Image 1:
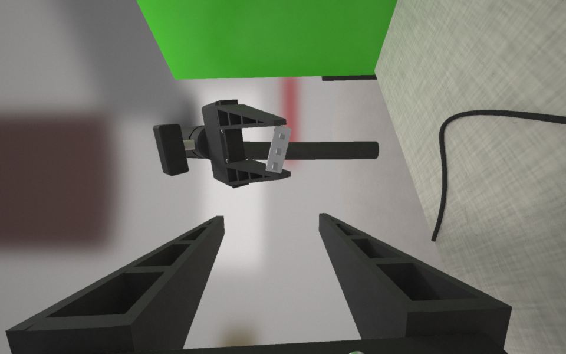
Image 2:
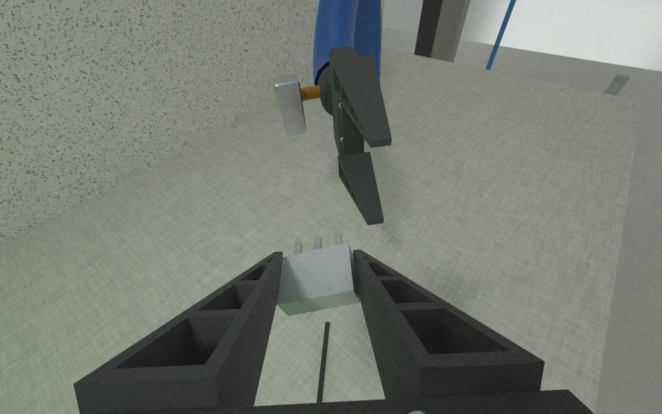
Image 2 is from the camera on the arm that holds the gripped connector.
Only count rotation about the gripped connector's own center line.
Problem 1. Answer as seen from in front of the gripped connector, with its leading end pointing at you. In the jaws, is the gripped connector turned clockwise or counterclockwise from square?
clockwise
